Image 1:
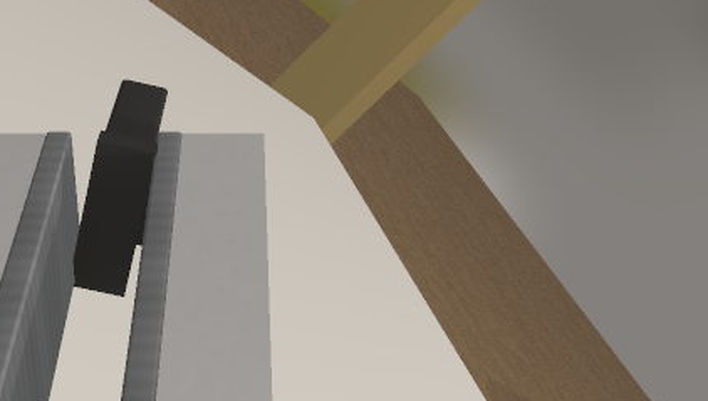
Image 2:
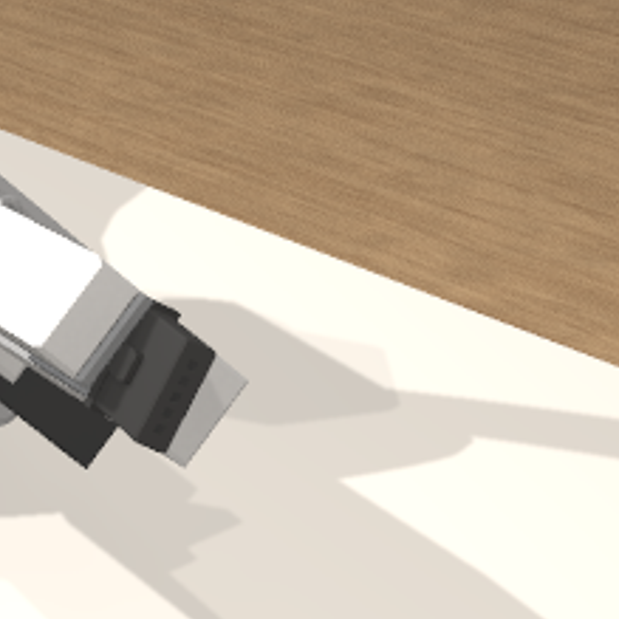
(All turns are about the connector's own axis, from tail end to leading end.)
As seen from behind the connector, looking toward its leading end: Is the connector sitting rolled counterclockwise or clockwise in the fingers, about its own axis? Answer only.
Clockwise
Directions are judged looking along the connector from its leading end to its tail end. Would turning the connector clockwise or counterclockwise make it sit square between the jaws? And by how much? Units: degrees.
Clockwise, 13 degrees
